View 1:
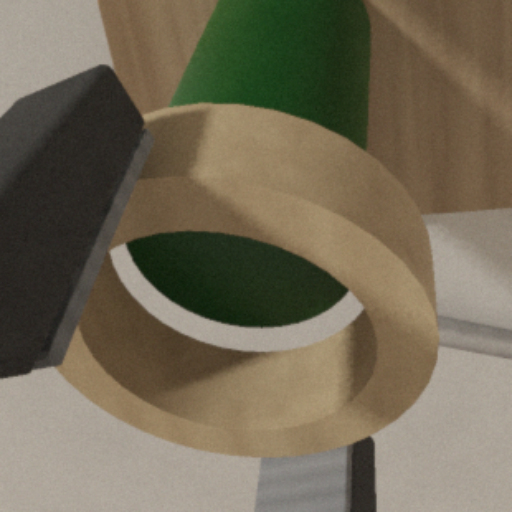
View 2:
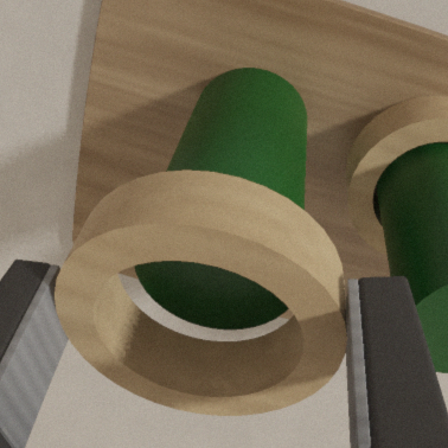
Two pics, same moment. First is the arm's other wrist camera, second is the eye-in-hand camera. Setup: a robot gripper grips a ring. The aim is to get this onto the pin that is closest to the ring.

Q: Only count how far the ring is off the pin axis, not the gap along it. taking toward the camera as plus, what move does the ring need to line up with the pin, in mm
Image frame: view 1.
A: +0.7 mm
